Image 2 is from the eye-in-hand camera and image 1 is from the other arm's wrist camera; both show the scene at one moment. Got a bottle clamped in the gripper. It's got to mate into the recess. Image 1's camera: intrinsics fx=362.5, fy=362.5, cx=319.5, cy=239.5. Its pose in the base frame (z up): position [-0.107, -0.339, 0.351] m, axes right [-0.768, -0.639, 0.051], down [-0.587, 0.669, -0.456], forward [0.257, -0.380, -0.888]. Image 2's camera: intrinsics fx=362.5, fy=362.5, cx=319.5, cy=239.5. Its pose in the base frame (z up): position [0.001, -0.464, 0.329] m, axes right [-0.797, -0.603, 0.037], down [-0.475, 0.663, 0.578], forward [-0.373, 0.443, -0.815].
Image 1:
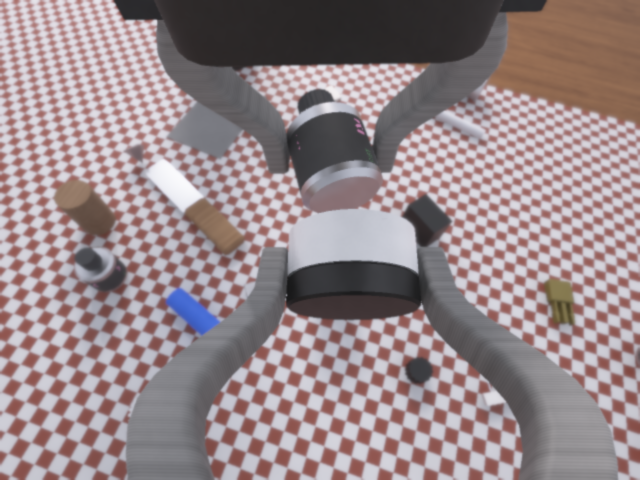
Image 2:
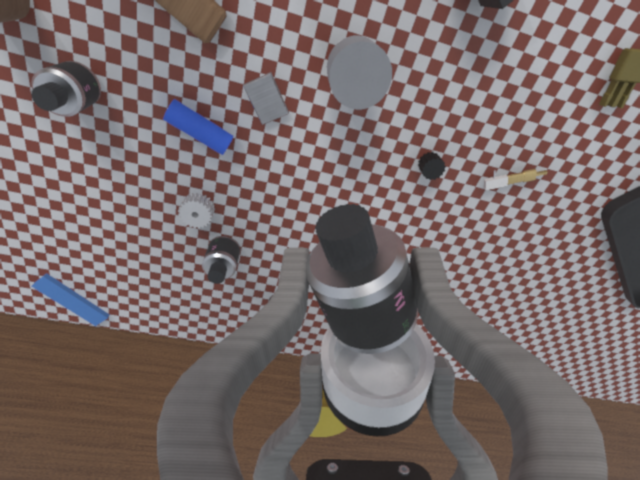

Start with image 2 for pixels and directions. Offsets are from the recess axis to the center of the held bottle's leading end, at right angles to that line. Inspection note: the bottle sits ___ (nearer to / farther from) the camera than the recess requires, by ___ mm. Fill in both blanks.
Farther from, 2.5 mm
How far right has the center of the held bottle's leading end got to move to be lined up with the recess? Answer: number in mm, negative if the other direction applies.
2.3
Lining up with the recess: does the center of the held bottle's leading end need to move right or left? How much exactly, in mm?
2.3 mm right
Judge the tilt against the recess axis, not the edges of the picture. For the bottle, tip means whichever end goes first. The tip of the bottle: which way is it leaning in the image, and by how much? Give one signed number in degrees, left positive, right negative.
-14.4°
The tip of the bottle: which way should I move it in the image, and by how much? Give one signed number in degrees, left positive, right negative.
14.4°
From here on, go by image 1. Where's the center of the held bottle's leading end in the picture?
(344, 196)
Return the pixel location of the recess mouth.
(351, 236)
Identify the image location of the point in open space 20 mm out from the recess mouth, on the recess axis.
(349, 183)
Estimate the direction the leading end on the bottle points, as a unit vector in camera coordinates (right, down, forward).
[0.24, 0.90, -0.36]
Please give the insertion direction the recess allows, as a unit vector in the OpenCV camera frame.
[-0.01, 0.93, -0.37]
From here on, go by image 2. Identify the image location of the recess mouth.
(376, 351)
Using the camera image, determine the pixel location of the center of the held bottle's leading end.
(373, 317)
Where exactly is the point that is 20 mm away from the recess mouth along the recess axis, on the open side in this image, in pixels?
(380, 317)
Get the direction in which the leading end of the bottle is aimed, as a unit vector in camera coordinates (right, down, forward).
[0.29, 0.72, 0.63]
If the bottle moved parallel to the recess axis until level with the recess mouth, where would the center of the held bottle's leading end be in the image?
(371, 344)
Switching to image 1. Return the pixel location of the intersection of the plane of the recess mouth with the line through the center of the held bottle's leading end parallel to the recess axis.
(345, 239)
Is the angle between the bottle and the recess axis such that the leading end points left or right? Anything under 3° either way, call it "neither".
right
